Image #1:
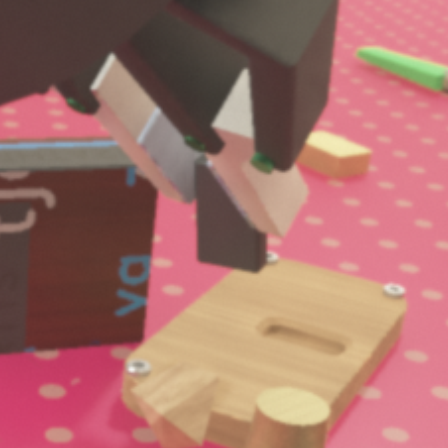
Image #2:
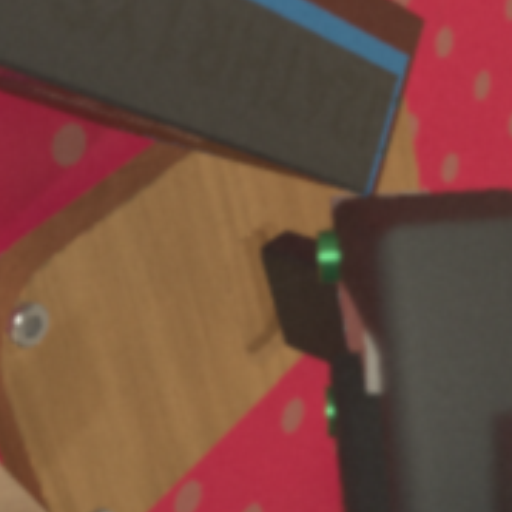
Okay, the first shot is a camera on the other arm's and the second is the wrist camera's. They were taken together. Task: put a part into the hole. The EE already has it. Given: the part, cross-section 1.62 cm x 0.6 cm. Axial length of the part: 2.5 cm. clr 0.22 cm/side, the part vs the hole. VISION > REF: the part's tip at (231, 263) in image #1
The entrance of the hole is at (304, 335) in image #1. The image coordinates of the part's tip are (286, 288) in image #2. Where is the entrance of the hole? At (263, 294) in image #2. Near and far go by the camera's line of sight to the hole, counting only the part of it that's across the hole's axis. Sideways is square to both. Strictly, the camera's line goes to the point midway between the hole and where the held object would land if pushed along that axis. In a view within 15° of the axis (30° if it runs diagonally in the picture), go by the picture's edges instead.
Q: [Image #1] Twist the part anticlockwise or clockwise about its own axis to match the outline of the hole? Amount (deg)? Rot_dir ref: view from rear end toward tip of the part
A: Anticlockwise, 2°

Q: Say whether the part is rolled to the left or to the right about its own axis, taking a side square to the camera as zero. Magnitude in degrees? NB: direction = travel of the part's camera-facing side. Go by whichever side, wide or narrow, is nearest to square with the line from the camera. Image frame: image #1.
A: Left, 25°

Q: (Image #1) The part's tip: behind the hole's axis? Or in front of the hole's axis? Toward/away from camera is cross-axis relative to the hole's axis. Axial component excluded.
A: In front

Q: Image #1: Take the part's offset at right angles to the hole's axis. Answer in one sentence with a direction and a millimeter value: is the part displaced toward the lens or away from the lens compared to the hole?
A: It is displaced 7.1 mm toward the lens.

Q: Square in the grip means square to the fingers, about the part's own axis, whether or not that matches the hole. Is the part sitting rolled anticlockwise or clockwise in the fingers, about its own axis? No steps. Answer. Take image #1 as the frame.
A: Anticlockwise

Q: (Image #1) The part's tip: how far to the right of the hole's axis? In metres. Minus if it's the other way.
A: -0.0196
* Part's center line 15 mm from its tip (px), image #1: (231, 203)
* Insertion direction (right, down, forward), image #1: [-0.08, 0.87, 0.49]
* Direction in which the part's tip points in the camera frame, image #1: [0.06, 0.84, 0.54]
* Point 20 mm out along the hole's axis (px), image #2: (365, 330)
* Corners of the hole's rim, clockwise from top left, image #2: (228, 259), (271, 223), (295, 326), (255, 364)
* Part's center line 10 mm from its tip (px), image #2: (337, 307)
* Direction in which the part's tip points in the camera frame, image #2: [-0.67, -0.09, 0.74]
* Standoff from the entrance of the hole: 0.0190 m
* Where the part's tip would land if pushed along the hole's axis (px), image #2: (186, 253)
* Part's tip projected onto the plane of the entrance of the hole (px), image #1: (221, 336)

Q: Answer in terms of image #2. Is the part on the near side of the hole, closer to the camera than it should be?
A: Yes

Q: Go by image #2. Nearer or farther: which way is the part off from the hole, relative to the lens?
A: Nearer

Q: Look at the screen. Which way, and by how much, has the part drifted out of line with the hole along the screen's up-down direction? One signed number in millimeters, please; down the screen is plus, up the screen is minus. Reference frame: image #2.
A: -1.9 mm

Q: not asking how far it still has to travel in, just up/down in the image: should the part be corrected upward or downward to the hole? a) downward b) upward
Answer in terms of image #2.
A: a
